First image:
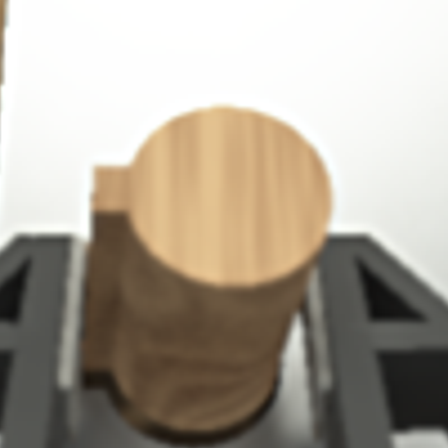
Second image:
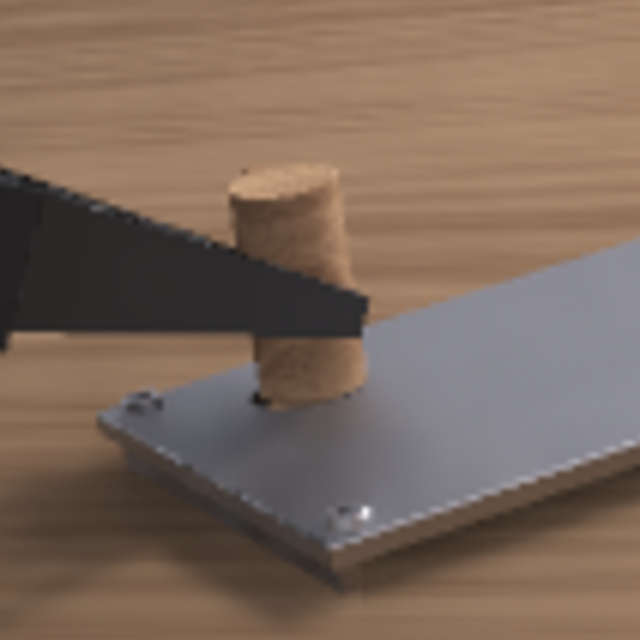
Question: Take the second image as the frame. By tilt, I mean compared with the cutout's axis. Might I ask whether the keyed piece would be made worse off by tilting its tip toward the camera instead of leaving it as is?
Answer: No
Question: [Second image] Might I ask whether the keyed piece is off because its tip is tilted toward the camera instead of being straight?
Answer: No
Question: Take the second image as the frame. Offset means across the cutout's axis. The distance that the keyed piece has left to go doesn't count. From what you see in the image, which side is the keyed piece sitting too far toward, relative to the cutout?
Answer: The right
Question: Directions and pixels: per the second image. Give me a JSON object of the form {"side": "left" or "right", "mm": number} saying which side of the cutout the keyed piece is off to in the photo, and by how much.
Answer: {"side": "right", "mm": 1}
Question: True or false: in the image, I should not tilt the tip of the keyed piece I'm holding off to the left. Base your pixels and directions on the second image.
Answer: True
